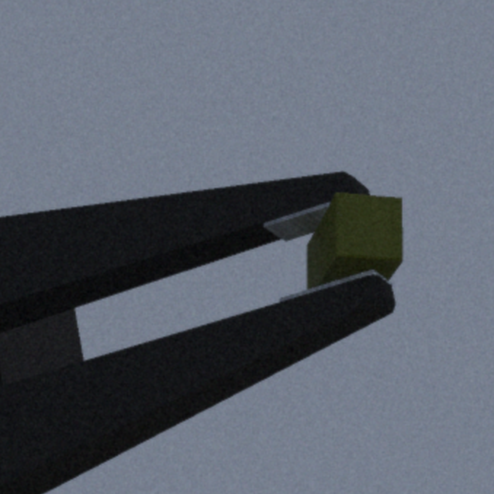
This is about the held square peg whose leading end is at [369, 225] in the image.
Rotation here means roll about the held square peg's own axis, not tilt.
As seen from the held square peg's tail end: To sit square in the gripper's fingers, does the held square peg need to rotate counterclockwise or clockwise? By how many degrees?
12° clockwise
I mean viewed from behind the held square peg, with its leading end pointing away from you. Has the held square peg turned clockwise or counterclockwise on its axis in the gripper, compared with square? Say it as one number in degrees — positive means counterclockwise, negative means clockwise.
12
